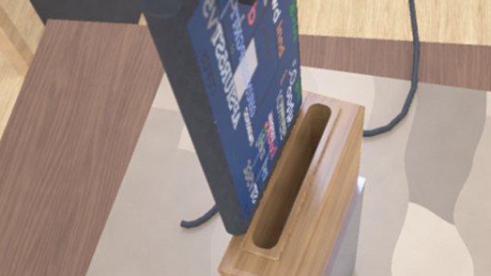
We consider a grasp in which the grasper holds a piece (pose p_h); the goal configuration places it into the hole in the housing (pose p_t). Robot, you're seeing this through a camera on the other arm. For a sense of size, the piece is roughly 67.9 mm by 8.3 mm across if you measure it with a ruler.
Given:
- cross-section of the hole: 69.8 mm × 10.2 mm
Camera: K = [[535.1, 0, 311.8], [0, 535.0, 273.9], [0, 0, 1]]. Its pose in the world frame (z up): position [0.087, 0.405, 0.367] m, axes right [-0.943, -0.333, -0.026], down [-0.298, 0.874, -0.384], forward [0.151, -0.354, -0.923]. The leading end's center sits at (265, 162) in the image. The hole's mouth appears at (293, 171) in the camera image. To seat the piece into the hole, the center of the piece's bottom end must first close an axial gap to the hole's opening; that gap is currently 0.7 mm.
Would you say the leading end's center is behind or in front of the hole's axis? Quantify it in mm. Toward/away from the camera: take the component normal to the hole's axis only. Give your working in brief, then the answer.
Leading end at (265, 162), hole at (293, 171)
Gap along the axis ≈ 0.7 mm
Pushed straight in, it lands at (265, 163)
Its miss has a component of 12.6 px away from the viewer
Scale that way ≈ 2.14 px/mm
Offset = 12.6 / 2.14 = 5.9 mm
Answer: 5.9 mm behind
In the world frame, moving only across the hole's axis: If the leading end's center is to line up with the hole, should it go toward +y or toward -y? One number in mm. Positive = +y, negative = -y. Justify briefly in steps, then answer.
Move to the right ≈ 10.3 mm, along [-0.88, -0.47, 0.00]
Move away from the viewer ≈ -5.9 mm, along [0.47, -0.88, 0.00]
y: 10.3 × -0.47 + -5.9 × -0.88 = 0.4 mm
Answer: 0.4
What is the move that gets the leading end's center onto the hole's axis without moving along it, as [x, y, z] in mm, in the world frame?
[-11.9, 0.4, 0.0]
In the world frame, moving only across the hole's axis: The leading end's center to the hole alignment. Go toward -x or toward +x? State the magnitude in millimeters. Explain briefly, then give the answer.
Move to the right ≈ 10.3 mm, along [-0.88, -0.47, 0.00]
Move away from the viewer ≈ -5.9 mm, along [0.47, -0.88, 0.00]
x: 10.3 × -0.88 + -5.9 × 0.47 = -11.8 mm
Answer: 11.8 mm -x
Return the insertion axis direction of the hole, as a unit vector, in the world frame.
[0.00, 0.00, -1.00]
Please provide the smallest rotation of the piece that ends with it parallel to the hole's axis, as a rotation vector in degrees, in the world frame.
[1, 1, 0]
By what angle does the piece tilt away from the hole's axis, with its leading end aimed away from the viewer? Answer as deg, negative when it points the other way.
1
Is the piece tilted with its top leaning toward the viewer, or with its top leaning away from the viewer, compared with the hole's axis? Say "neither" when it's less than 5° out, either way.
neither
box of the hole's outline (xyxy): [253, 104, 330, 248]
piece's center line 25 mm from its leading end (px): (258, 122)
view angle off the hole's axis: 34°
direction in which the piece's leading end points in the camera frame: [0.02, 0.37, 0.93]
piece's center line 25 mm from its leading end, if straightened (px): (258, 120)
